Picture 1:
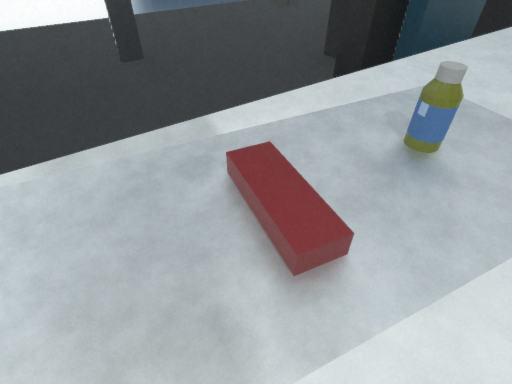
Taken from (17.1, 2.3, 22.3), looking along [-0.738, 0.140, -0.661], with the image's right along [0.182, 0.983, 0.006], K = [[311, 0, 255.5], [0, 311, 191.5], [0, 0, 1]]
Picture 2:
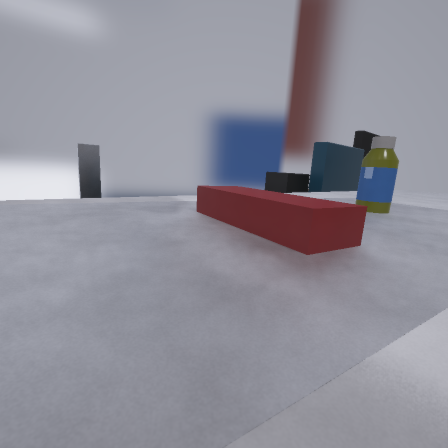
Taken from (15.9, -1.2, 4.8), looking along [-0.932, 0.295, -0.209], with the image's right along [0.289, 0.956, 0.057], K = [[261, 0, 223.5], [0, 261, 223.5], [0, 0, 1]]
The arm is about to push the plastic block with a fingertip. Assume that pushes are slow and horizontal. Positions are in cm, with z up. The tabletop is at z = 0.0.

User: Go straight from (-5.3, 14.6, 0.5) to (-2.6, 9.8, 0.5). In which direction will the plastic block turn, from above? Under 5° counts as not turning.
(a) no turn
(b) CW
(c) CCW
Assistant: b
